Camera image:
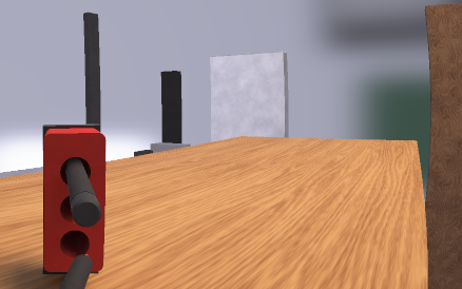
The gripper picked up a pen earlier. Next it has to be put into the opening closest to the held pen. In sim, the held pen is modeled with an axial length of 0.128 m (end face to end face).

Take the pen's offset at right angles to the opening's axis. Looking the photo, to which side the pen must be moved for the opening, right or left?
Left
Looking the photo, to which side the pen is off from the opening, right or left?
Right
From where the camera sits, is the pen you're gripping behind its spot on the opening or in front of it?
Behind
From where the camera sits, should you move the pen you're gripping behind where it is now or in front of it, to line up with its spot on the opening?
In front
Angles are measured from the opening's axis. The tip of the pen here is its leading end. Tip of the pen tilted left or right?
Right
